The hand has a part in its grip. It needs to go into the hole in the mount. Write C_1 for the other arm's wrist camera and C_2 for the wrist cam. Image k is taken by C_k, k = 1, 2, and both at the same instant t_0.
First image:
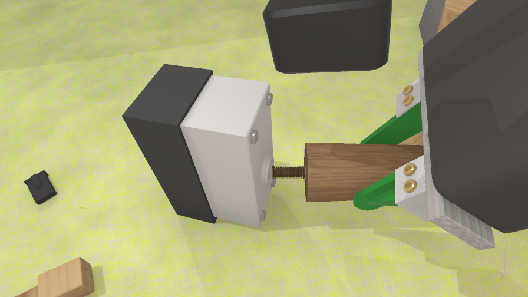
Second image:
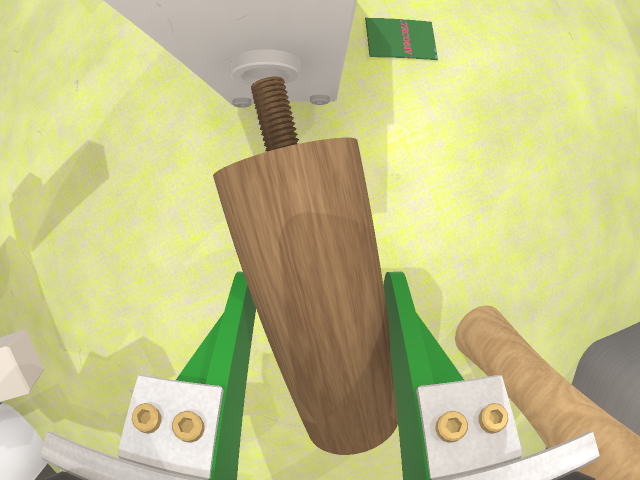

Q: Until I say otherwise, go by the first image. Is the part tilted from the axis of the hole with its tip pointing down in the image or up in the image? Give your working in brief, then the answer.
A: Tip at (272,172)
50 mm back along its center line: (366,171)
If it were straight, that would be at (367,191)
The difference has a component of 19.2 px up in the image
At about 1.92 px/mm, that's 19.2 / 1.92 = 10.0 mm
Its rear end leans asin(10.0 / 50) = 12° that way, so its tip points down in the image
Answer: down
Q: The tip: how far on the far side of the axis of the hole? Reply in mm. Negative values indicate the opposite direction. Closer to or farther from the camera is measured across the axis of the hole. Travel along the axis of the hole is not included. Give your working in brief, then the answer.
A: The first image: tip at (272,172), hole at (270,169)
The second image: tip at (267,83), hole at (265,76)
Let g be the gap along the axis, d the offset away from the first image's camera, and s the offset downward in the first image
s ≈ 1.2 mm
In the first image it looks 1.3 mm out along the axis: 0.98 g + 0.18 d = 1.3
In the second image it looks 0.5 mm across the axis (right is positive): 0.71 d - 0.7 s = 0.5
Solving: g = 1.0 mm, d = 1.9 mm
Answer: 1.9
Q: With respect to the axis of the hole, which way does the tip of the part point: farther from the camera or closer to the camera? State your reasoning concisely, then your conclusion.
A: If it were straight, the part would be seen about 80° from end-on
It's seen about 87° from end-on
Its rear end leans 87 - 80 = 7° farther from the camera, so its tip points closer to the camera
Answer: closer
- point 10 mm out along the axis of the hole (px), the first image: (288,173)
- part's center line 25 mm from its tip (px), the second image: (292,188)
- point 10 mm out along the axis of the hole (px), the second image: (264,119)
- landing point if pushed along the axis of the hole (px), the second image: (267,79)
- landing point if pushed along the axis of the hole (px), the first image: (270,172)
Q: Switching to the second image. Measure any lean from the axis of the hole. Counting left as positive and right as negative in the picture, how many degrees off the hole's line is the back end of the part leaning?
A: -13°
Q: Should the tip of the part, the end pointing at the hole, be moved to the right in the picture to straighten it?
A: Yes
